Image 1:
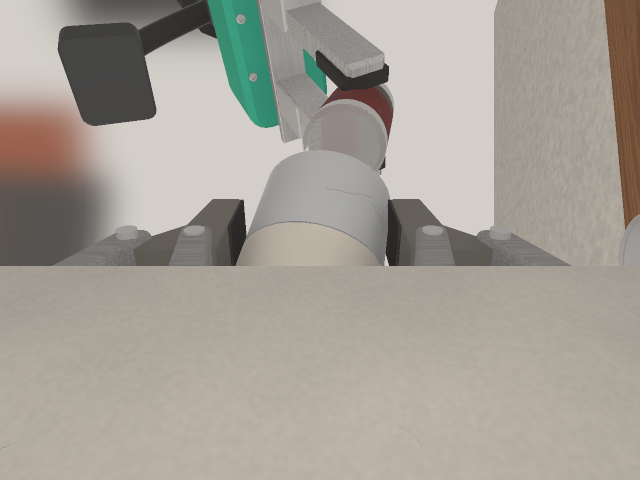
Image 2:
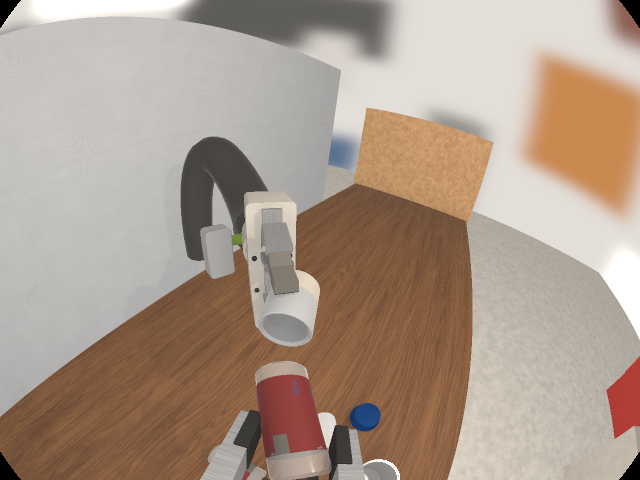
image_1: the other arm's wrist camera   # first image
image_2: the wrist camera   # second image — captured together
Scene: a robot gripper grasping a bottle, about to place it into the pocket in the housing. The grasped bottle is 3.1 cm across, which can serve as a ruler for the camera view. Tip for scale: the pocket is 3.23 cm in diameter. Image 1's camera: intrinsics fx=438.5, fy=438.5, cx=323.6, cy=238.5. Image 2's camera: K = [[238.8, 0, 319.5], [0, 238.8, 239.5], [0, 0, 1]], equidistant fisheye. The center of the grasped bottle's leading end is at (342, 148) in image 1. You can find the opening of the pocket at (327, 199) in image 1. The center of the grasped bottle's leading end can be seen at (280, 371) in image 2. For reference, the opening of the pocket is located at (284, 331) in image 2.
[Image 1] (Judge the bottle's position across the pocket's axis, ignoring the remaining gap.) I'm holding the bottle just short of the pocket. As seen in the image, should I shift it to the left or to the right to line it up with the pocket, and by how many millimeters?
To the left, 1.1 mm
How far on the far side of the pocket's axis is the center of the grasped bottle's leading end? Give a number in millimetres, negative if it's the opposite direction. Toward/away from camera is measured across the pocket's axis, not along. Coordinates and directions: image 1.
4.1
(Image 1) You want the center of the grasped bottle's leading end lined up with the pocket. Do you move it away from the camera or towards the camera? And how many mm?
4.1 mm towards
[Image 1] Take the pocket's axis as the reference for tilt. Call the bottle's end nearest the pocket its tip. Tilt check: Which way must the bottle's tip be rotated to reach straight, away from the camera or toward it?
The tip must be rotated 19° away from the camera.
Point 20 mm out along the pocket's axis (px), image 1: (337, 158)
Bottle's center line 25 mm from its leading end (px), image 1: (351, 129)
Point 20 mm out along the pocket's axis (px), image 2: (277, 355)
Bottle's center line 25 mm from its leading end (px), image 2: (287, 409)
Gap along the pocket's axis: 31.2 mm
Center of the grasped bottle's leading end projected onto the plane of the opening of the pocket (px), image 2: (290, 332)
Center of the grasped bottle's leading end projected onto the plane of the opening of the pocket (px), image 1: (328, 209)
